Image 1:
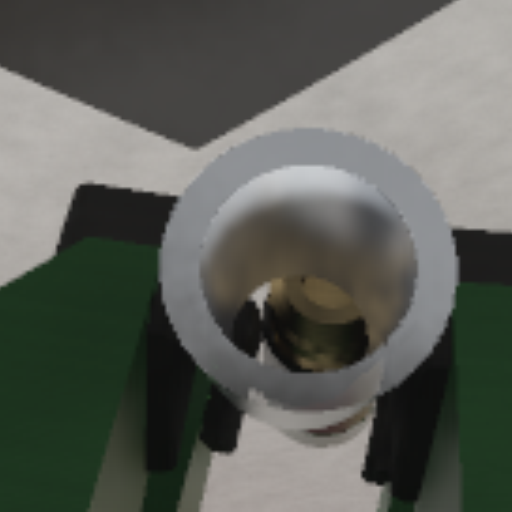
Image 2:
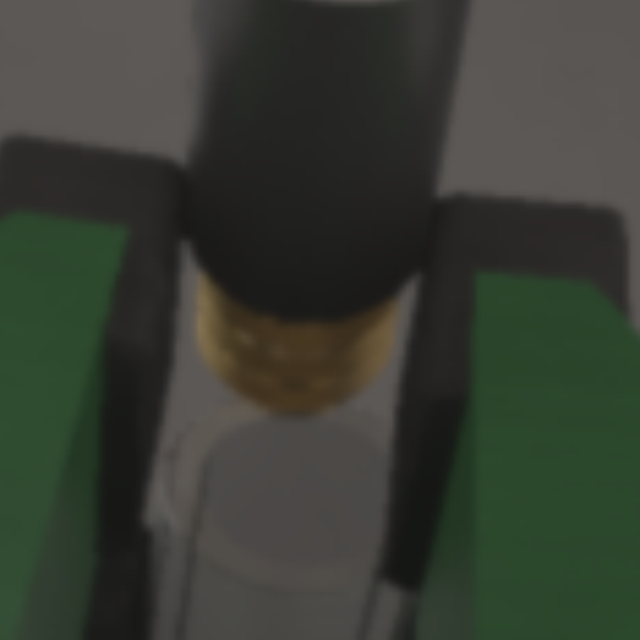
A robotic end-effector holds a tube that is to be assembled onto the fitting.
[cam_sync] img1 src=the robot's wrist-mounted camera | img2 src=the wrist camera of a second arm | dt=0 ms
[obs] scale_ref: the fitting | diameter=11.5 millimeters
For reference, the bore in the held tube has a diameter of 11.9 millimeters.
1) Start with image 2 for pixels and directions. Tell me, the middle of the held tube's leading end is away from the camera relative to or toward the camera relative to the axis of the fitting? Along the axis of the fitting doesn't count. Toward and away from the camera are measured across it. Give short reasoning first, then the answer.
Image 2: leading end at (301, 487), fitting at (292, 356)
Image 1: leading end at (299, 340), fitting at (332, 278)
Let g be the gap along the axis, d the offset away from image 2's camera, and s the offset to the right in image 2
s ≈ 1.5 mm
In image 2 it looks 7.9 mm out along the axis: 0.54 g - 0.84 d + 0.01 s = 7.9
In image 1 it looks -5.8 mm out along the axis: 0.31 g + 0.94 d + 0.11 s = -5.8
Solving: g = 3.1 mm, d = -7.4 mm
So: toward
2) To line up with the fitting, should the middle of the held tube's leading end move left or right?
left
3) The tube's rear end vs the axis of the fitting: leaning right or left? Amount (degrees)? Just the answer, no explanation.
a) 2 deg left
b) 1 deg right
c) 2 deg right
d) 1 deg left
a
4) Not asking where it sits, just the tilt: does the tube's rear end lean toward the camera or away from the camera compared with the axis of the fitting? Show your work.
Leading end at (301, 487)
10 mm back along its center line: (281, 584)
If it were straight, that would be at (290, 561)
The difference has a component of 25.1 px toward the camera
At about 13.77 px/mm, that's 25.1 / 13.77 = 1.8 mm
Its rear end leans asin(1.8 / 10) = 10° that way, so its leading end points away from the camera
So: toward
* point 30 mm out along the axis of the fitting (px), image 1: (344, 151)
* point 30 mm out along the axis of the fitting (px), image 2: (266, 573)
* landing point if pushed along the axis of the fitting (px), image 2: (304, 462)
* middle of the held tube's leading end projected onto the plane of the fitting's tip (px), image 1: (299, 349)
